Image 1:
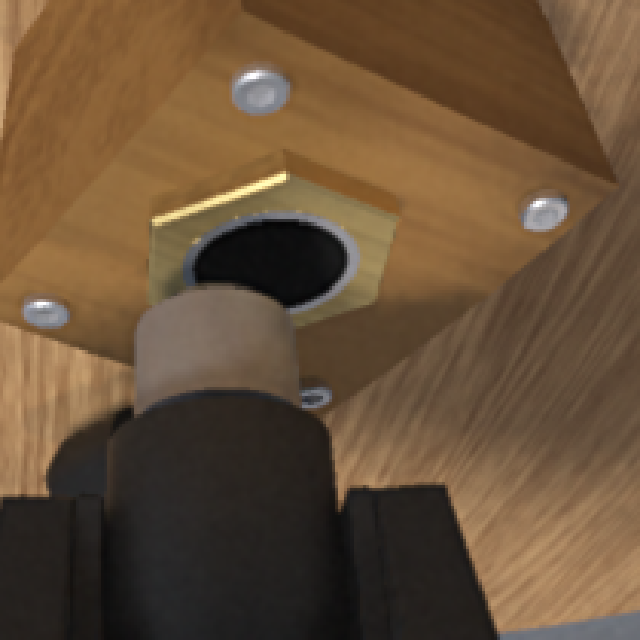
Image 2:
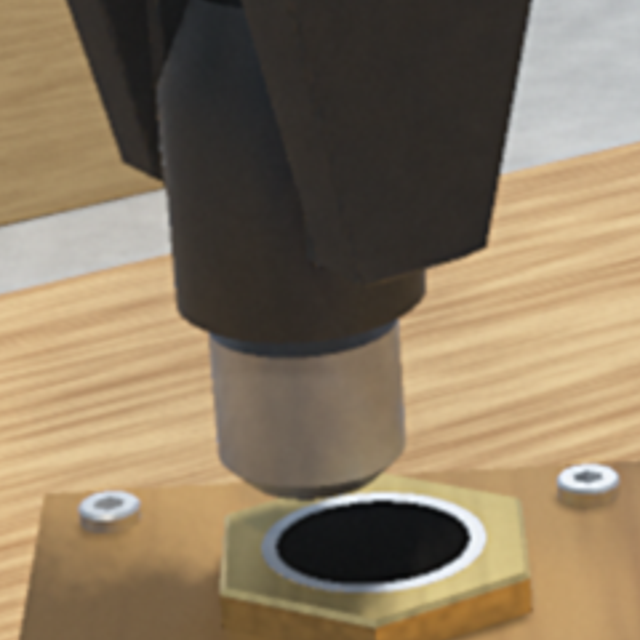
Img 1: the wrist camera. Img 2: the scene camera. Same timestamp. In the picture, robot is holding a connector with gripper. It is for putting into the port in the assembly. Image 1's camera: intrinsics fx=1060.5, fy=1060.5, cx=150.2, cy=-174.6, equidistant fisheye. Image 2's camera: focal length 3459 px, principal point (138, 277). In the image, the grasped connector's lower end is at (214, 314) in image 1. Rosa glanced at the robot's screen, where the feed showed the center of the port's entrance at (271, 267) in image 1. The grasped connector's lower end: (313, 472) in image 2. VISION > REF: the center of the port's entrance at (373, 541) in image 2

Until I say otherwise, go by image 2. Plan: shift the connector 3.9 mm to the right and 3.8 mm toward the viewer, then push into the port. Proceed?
Yes. It's already straight, so go ahead.
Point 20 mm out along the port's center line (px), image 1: (288, 460)
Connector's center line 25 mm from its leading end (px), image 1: (224, 571)
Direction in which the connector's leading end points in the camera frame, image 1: [0.01, -0.48, 0.87]
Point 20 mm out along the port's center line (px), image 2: (356, 284)
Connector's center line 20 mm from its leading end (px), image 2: (295, 215)
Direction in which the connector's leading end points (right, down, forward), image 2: [0.08, 0.93, 0.36]
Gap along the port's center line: 4.1 mm
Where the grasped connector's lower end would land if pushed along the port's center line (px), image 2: (317, 523)
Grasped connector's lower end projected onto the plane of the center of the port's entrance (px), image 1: (212, 278)
